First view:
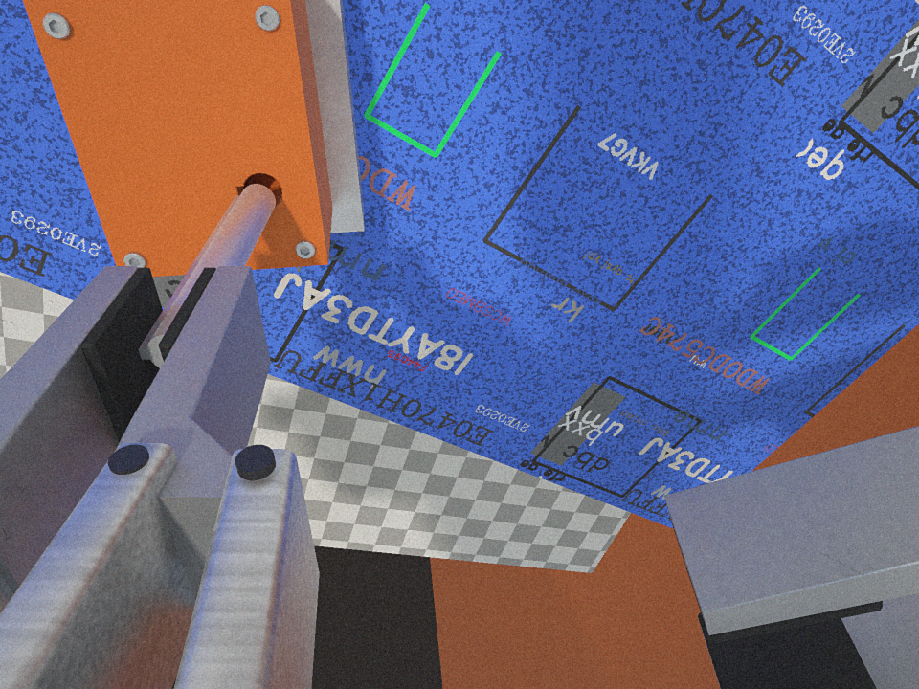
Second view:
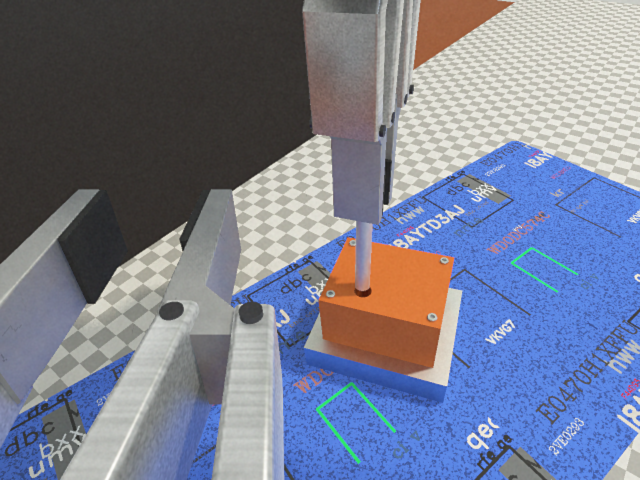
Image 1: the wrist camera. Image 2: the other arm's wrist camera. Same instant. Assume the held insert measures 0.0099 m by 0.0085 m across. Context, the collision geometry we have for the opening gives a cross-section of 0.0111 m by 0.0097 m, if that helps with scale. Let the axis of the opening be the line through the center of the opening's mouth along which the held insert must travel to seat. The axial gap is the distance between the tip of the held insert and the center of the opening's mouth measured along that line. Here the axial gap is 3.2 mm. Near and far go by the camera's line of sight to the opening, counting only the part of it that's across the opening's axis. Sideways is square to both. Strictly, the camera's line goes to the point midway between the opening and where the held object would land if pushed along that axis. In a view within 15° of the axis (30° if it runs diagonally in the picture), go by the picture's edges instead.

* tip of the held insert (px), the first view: [258, 199]
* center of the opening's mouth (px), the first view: [262, 191]
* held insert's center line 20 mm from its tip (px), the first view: [238, 236]
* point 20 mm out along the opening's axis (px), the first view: [252, 226]
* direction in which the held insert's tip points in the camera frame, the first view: [0.00, -0.59, 0.81]
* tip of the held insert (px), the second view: [362, 285]
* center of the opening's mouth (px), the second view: [363, 290]
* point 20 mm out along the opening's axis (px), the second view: [362, 266]
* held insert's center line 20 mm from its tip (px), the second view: [363, 258]
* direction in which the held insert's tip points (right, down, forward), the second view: [0.02, 0.81, 0.58]
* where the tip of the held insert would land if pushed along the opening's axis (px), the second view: [362, 289]
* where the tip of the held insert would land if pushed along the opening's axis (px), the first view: [260, 194]
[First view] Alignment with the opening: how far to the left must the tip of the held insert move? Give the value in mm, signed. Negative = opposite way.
-0.4
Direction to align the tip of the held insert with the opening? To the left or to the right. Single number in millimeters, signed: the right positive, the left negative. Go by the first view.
0.4
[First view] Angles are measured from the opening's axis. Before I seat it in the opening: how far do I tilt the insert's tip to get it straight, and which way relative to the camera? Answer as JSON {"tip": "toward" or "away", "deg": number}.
{"tip": "away", "deg": 3}
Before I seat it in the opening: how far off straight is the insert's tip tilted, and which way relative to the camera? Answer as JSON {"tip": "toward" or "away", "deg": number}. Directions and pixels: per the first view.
{"tip": "toward", "deg": 3}
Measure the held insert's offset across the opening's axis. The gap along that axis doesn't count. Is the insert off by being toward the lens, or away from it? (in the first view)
Away from the lens, 0.9 mm.
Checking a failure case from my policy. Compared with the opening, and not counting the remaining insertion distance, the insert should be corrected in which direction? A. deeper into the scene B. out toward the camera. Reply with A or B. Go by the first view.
B
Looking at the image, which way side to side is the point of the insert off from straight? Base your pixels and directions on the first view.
Right
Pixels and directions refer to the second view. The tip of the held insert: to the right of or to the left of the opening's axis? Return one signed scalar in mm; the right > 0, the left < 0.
-0.4
